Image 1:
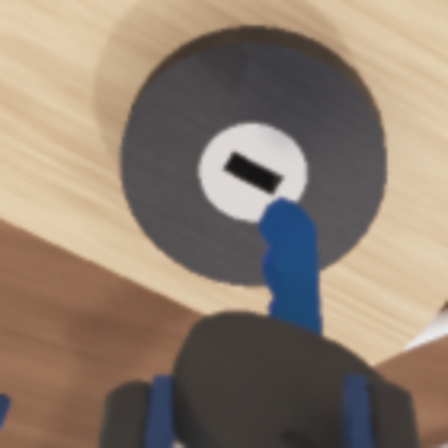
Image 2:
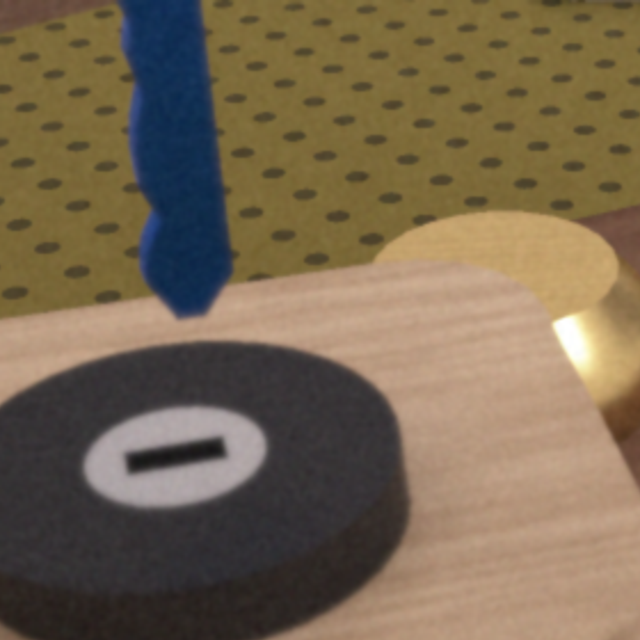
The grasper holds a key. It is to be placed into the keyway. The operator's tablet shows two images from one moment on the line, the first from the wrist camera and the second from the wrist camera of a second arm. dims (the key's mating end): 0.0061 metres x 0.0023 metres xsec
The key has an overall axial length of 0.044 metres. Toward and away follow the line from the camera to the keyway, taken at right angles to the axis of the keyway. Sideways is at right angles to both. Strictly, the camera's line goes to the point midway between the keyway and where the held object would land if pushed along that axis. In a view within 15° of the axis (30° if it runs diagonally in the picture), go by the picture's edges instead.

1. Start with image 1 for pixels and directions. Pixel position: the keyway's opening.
[253, 173]
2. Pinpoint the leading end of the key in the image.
[283, 207]
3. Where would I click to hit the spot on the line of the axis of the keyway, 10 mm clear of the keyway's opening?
[249, 214]
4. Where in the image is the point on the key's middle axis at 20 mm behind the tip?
[287, 317]
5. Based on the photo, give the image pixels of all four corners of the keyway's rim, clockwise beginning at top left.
[233, 149], [285, 176], [272, 196], [221, 170]
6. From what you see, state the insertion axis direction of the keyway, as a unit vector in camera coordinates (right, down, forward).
[0.04, -0.57, 0.82]
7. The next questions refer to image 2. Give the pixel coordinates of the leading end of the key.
[188, 309]
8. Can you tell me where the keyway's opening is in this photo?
[176, 455]
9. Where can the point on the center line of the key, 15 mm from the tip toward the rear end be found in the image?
[158, 97]
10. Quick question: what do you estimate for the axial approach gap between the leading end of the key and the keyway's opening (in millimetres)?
9.7
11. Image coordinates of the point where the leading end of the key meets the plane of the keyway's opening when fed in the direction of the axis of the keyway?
[214, 430]
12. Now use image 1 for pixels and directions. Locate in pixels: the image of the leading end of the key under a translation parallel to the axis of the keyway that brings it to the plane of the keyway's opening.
[285, 168]
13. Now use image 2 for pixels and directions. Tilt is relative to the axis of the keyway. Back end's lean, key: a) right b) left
a
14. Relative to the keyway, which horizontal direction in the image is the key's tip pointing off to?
Left
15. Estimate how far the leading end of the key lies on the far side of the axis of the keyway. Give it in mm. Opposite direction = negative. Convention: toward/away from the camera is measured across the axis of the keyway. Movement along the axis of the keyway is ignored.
2.4
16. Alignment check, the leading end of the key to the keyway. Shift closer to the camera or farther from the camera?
Closer
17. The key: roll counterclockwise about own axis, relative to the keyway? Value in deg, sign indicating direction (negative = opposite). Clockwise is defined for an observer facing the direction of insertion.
5
